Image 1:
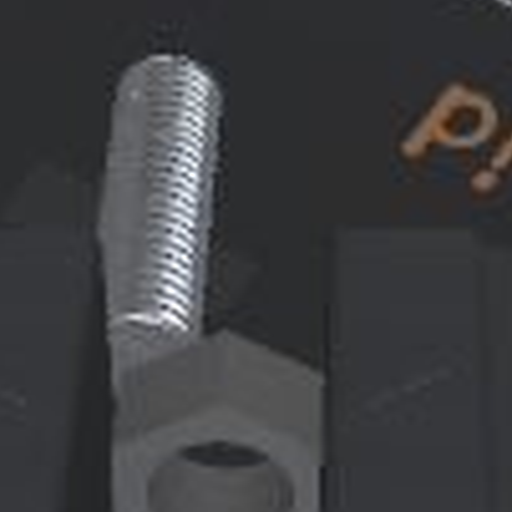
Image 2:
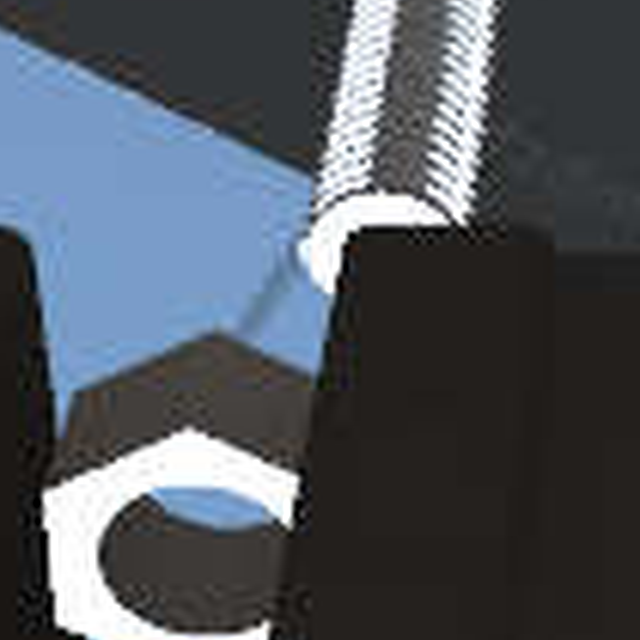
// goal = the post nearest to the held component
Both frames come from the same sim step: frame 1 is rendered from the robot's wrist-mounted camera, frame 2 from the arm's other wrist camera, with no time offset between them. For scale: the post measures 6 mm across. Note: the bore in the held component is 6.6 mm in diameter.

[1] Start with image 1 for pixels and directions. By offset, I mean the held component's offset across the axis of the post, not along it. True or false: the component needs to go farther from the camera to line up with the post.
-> True
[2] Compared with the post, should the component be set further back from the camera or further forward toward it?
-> Further back
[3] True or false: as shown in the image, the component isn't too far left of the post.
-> True
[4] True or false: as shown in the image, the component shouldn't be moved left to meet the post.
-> False
